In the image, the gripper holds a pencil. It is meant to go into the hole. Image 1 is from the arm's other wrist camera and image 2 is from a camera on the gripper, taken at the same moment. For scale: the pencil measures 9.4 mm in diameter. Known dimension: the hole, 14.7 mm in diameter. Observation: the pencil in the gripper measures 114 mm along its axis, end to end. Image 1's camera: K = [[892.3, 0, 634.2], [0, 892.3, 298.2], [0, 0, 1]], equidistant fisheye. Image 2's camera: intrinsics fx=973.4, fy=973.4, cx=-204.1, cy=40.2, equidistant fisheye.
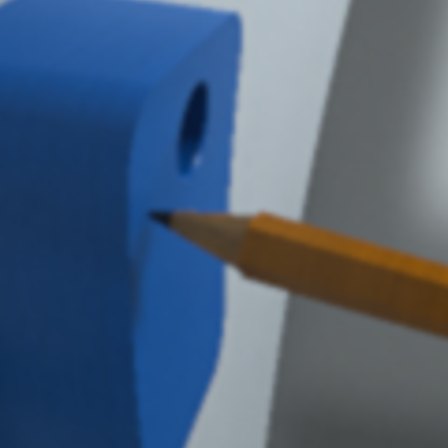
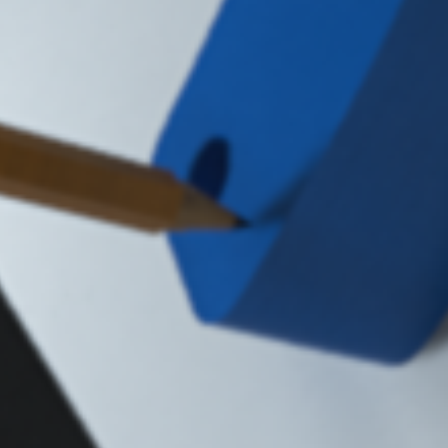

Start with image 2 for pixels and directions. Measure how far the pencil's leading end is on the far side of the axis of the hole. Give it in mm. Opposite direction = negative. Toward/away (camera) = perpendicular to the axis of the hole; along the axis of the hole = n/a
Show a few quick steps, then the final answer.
Image 2: leading end at (249, 225), hole at (206, 176)
Image 1: leading end at (149, 213), hole at (194, 130)
Let g be the gap along the axis, d the offset away from image 2's camera, and s the offset downward in image 2
s ≈ 5.3 mm
In image 2 it looks -8.5 mm out along the axis: 0.9 g + 0.44 d - 0.01 s = -8.5
In image 1 it looks 12.1 mm across the axis (down is positive): -0.78 d - 0.63 s = 12.1
Solving: g = 0.3 mm, d = -19.8 mm
Final answer: -19.8

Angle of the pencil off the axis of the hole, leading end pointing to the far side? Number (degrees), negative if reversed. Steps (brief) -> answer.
Leading end at (249, 225)
30 mm back along its center line: (78, 180)
If it were straight, that would be at (68, 172)
The difference has a component of 9.6 px to the near side
At about 2.31 px/mm, that's 9.6 / 2.31 = 4.2 mm
Its back end leans asin(4.2 / 30) = 8° that way, so its leading end points to the far side
Final answer: 8

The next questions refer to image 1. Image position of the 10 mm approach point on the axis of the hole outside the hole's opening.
(254, 141)

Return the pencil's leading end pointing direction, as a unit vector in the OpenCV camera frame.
[-0.95, -0.28, -0.15]

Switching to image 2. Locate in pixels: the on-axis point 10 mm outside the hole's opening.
(154, 161)

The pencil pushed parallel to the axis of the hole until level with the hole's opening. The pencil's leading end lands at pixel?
(250, 225)

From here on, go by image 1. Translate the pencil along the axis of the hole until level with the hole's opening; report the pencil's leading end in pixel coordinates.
(148, 213)

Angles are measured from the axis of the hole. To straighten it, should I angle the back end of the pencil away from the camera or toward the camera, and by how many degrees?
Away from the camera, 5 degrees
